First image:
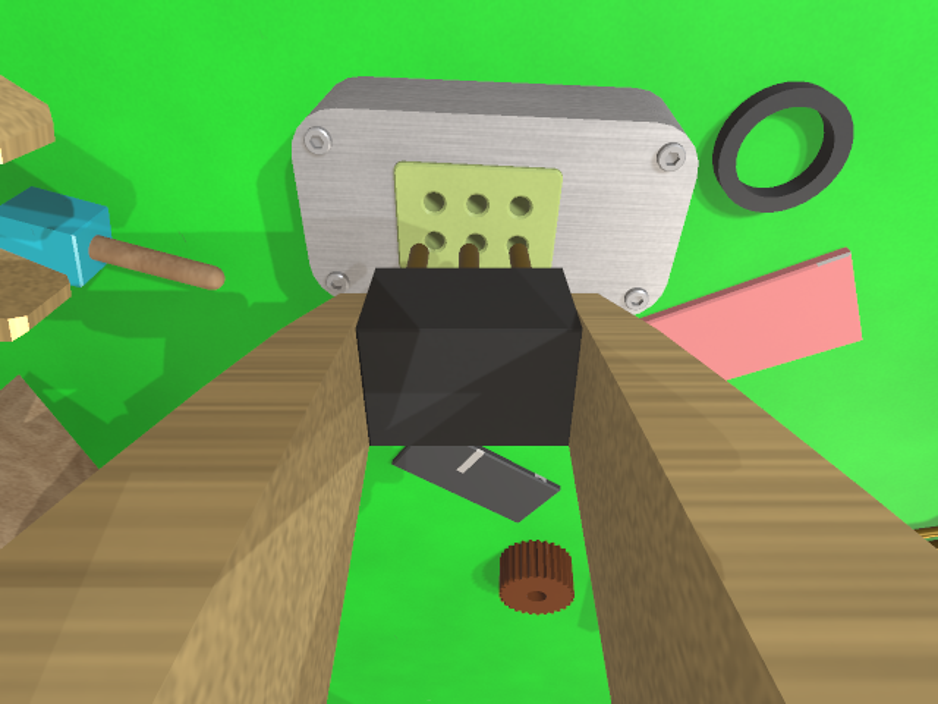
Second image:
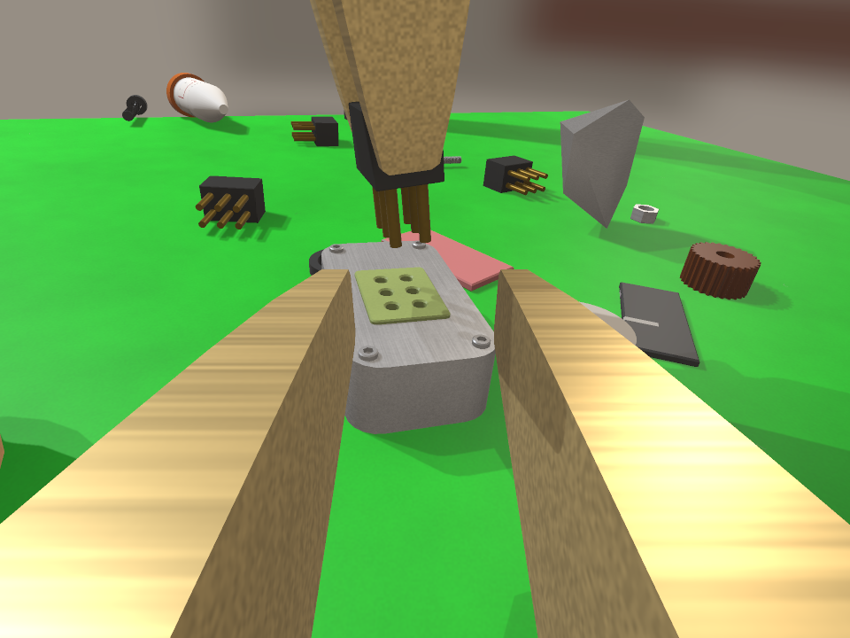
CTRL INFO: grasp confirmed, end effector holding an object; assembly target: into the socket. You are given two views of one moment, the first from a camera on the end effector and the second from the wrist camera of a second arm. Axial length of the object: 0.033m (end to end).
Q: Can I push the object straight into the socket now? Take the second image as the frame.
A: Not yet. Tilt the object's rear end 8° right, pivoting on its tip. Then guide it straight in.
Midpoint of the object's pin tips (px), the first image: (468, 275)
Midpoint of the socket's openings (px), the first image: (475, 225)
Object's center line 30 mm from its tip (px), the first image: (468, 378)
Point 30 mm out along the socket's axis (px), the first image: (465, 316)
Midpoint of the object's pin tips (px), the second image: (402, 233)
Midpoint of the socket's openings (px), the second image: (399, 291)
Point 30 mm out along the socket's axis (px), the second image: (404, 190)
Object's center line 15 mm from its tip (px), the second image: (398, 178)
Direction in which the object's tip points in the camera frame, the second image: [0.06, 0.86, 0.50]
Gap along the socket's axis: 18 mm
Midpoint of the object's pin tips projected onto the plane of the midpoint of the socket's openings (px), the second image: (400, 291)
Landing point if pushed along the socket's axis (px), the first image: (475, 225)
